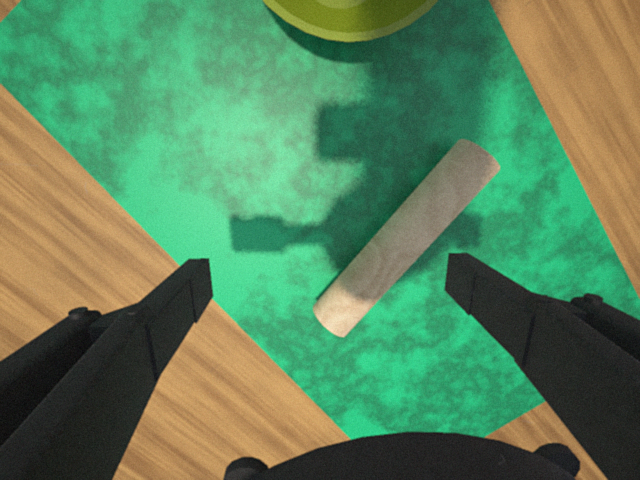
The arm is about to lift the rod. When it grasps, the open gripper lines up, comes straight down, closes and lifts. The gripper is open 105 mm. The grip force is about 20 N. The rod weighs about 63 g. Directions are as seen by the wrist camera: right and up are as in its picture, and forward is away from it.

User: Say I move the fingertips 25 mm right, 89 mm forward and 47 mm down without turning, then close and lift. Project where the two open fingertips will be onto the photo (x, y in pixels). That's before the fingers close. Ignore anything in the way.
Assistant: (288, 328) and (432, 324)

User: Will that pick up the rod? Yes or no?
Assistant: No

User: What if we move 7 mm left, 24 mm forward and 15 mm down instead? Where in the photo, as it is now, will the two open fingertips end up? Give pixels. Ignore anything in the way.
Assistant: (212, 300) and (414, 295)

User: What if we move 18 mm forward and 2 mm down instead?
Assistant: (223, 276) and (432, 271)
